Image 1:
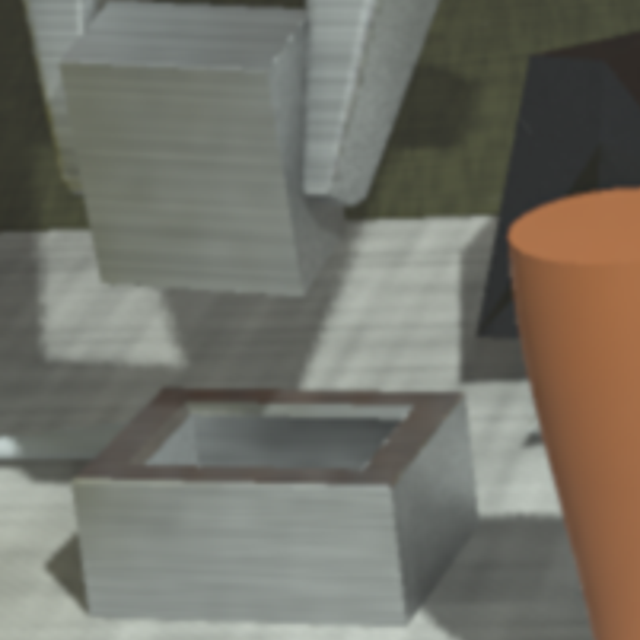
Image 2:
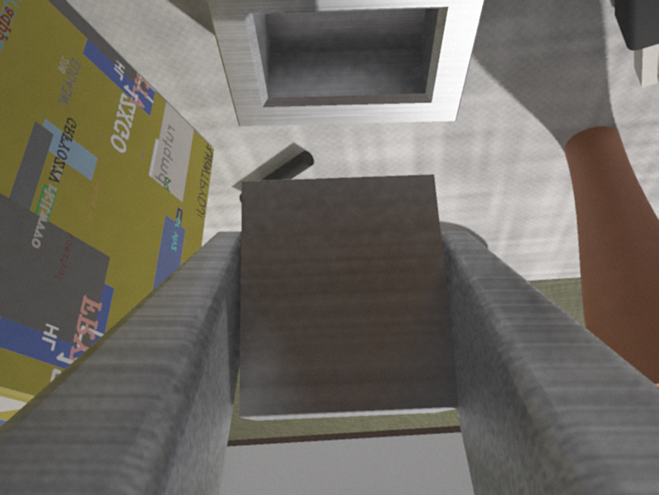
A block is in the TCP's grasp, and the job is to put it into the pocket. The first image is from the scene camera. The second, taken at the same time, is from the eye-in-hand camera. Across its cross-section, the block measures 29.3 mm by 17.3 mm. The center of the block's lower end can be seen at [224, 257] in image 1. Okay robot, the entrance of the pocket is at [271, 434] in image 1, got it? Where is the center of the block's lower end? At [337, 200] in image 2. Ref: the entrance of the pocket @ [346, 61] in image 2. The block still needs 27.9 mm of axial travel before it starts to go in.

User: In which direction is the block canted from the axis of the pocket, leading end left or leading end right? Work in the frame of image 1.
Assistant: right
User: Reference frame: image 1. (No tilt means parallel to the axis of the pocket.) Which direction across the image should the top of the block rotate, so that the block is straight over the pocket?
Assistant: Right
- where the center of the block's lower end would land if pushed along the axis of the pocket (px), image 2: [336, 79]
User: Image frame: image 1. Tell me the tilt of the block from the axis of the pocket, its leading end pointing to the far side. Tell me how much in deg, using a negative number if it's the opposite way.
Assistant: 11
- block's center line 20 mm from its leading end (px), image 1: [202, 129]
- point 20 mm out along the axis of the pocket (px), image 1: [255, 300]
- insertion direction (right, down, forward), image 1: [0.07, 0.95, 0.31]
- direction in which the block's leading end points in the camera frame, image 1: [0.08, 0.87, 0.49]
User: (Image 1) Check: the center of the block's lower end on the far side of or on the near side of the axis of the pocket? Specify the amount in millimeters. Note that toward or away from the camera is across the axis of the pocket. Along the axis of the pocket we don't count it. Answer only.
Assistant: 3.1 mm to the near side
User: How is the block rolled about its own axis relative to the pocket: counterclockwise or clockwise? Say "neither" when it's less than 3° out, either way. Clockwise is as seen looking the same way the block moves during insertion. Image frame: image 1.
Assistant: neither
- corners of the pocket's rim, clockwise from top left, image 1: [190, 406], [401, 409], [356, 465], [139, 460]
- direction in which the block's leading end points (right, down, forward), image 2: [-0.04, -0.95, 0.32]
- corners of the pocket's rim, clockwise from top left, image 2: [252, 19], [439, 13], [426, 98], [267, 102]
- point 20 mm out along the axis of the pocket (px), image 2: [347, 146]
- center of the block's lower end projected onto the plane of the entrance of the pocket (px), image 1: [248, 446]
